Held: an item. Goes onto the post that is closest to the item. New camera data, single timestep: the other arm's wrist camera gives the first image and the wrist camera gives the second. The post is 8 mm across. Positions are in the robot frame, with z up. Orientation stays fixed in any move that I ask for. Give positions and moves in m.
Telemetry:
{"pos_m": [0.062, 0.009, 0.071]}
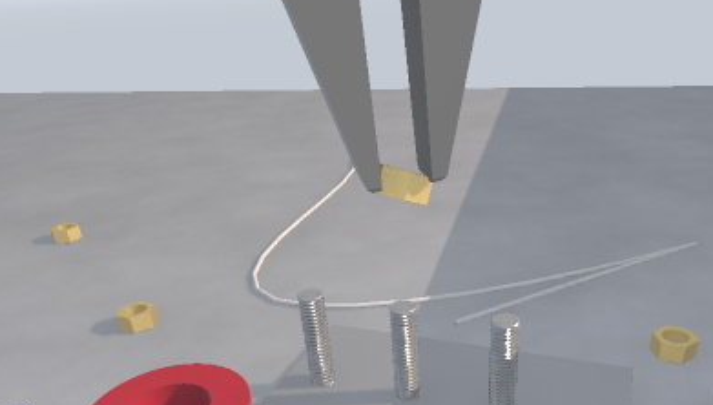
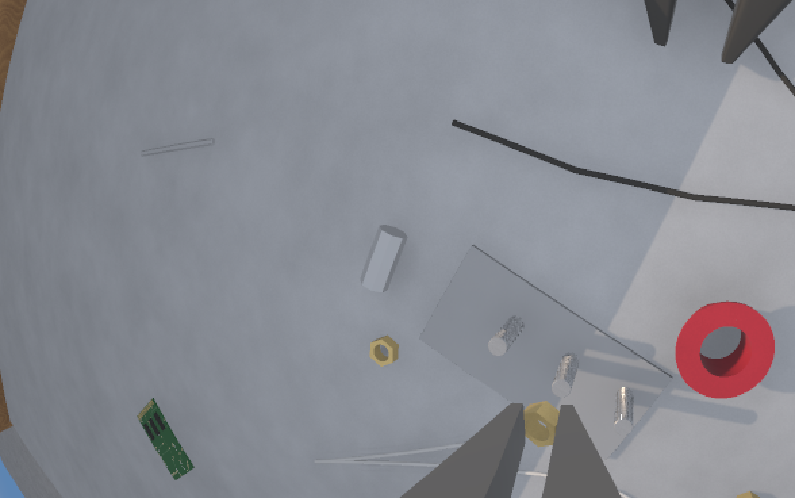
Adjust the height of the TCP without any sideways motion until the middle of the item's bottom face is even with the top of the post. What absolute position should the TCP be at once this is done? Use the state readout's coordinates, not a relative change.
[0.062, 0.009, 0.039]
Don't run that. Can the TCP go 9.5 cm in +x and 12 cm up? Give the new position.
[0.157, 0.009, 0.191]
